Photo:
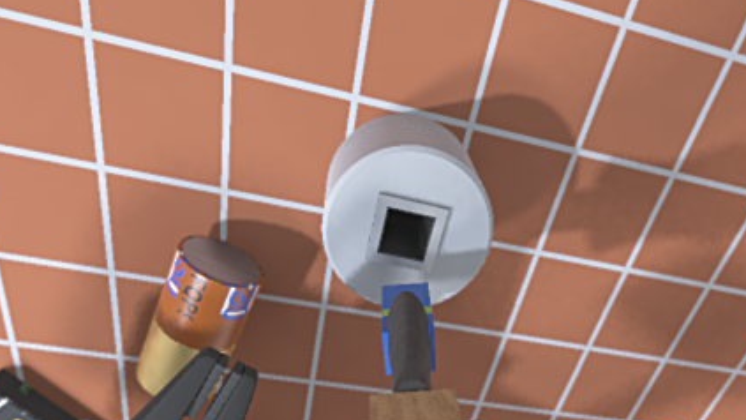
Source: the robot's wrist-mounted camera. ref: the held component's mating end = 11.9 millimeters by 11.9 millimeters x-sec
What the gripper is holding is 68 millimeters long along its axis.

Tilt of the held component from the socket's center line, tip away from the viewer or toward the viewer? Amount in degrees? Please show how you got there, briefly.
Tip at x=406, y=301
30 mm back along its center line: x=411, y=368
If it were straight, that would be at x=414, y=368
The difference has a component of 0.1 px toward the viewer
At about 3.54 px/mm, that's 0.1 / 3.54 = 0.0 mm
Its back end leans asin(0.0 / 30) = 0° that way
Final answer: 0°
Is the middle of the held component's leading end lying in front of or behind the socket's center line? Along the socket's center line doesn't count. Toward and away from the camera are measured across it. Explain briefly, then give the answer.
Tip at x=406, y=301, socket at x=406, y=235
Gap along the axis ≈ 10.4 mm
Pushed straight in, it lands at x=403, y=282
Its miss has a component of 46.2 px away from the viewer
Scale that way ≈ 3.37 px/mm
Offset = 46.2 / 3.37 = 13.7 mm
Final answer: Behind
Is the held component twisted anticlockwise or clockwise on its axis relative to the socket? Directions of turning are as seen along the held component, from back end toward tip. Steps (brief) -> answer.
Across its tip, its midline runs from x=386, y=302 to x=425, y=299
Matched to the socket, that would run from x=387, y=297 to x=424, y=304
So it's rolled about 17° anticlockwise
Final answer: Anticlockwise
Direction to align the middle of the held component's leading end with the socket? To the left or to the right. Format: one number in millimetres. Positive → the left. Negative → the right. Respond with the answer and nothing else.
-2.5
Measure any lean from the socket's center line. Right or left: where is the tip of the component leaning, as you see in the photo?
right
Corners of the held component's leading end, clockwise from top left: x=385, y=285, x=424, y=282, x=426, y=316, x=388, y=318
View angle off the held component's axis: 30°
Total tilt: 2°
